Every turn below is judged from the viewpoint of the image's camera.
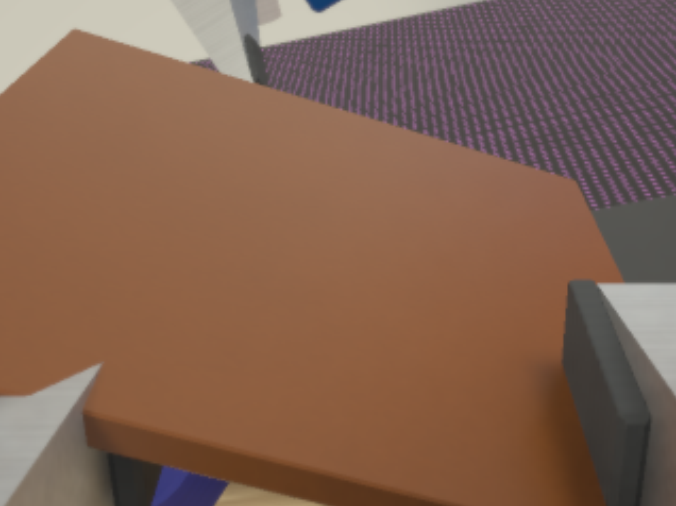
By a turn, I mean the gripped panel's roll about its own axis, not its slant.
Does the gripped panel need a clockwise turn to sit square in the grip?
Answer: No
